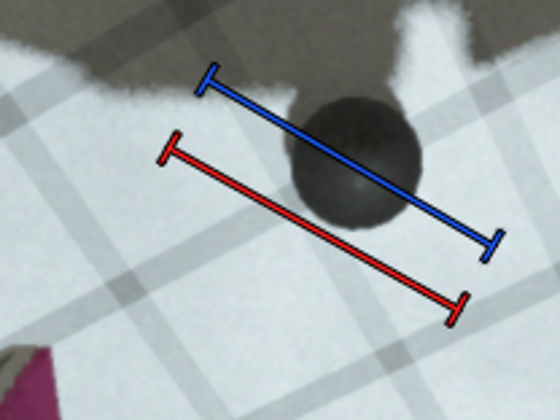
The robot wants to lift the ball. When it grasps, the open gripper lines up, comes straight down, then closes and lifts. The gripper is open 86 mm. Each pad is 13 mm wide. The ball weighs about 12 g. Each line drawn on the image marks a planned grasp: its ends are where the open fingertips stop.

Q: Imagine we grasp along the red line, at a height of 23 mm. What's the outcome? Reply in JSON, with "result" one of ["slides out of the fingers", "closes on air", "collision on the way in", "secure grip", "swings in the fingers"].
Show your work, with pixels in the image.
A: Open fingertips: (169, 148) and (457, 309)
Way in: clear.
The fingers overlap it by 5 mm from their tips.
They meet a corner or a slope.
That's too steep for friction to hold.
Answer: {"result": "slides out of the fingers"}
